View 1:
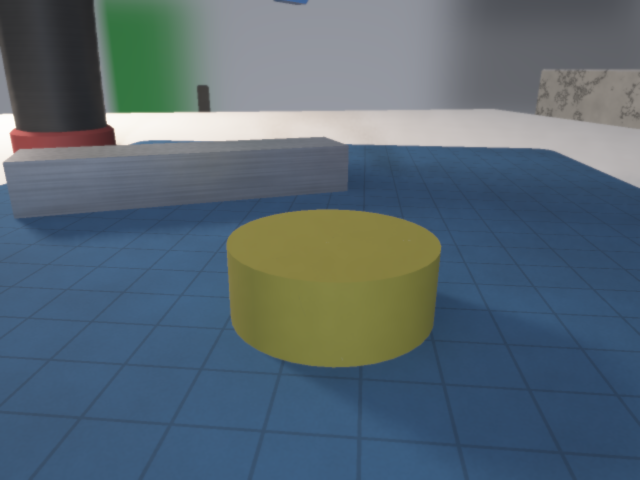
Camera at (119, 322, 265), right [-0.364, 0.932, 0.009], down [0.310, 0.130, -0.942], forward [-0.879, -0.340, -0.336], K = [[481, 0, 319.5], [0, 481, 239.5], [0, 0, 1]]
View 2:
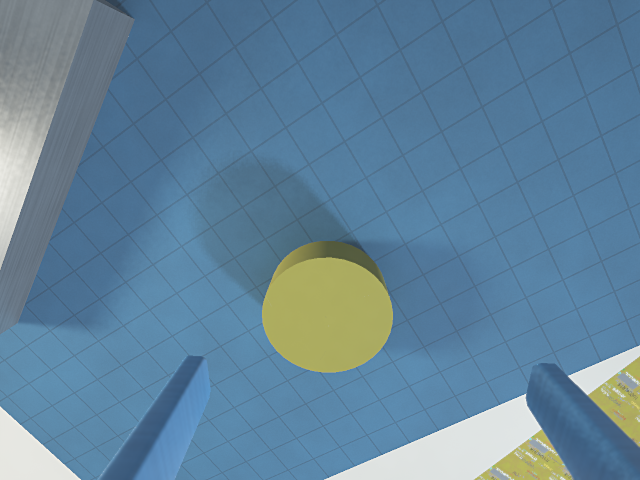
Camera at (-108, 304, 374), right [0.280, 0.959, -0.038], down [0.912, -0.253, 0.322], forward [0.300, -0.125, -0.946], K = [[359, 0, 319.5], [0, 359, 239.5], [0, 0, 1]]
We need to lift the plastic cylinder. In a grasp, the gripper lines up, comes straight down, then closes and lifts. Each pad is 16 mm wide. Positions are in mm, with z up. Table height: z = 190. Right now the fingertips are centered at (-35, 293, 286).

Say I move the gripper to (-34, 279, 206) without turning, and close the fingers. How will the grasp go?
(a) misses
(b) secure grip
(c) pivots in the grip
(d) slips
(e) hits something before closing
b
